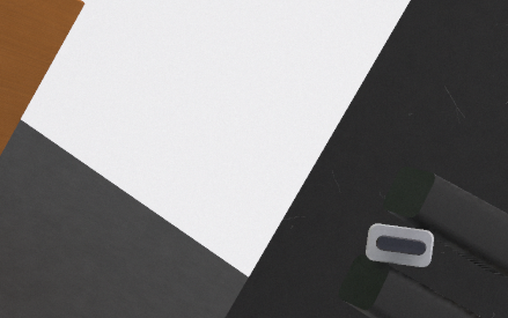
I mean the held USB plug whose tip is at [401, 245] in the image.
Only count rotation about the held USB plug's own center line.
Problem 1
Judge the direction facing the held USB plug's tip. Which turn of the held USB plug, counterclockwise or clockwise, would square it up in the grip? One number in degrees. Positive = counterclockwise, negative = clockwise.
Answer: -19
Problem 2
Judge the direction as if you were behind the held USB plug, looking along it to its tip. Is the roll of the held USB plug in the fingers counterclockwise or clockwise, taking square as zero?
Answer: Clockwise
